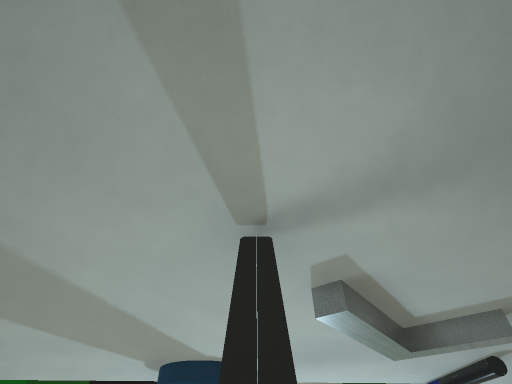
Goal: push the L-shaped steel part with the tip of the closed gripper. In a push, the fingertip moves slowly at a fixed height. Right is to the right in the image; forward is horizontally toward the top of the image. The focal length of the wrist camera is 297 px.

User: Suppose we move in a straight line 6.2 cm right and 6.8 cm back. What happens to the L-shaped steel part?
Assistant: It slides along with almost no turn.
